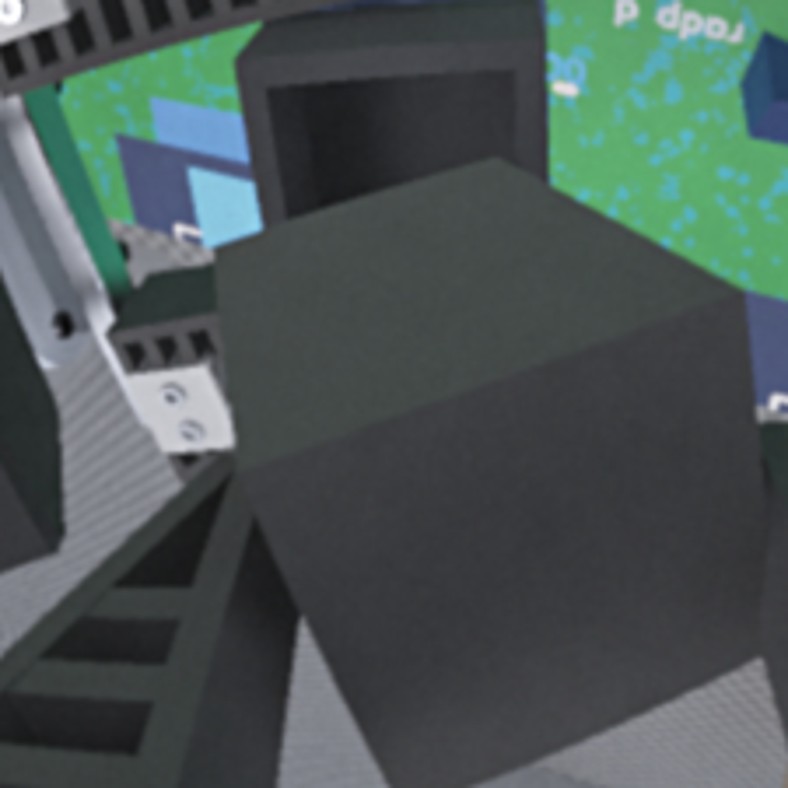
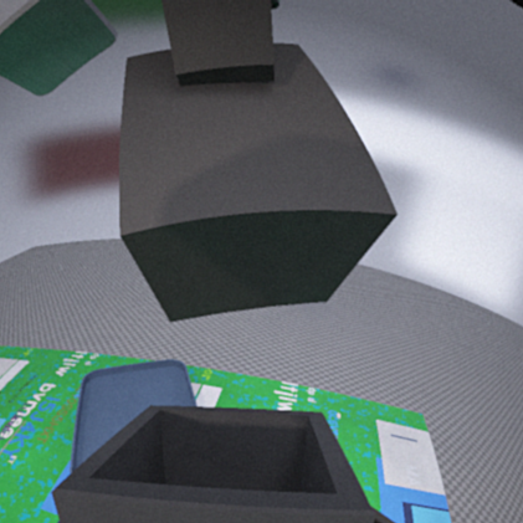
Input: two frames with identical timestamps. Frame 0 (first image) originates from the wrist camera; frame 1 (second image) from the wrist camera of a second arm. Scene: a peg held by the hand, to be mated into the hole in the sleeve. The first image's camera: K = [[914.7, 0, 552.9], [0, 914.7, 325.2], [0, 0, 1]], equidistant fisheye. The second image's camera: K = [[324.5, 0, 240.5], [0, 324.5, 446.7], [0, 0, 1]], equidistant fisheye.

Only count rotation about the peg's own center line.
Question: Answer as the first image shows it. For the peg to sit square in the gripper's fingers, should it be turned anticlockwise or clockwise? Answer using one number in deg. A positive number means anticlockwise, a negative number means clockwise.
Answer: -10
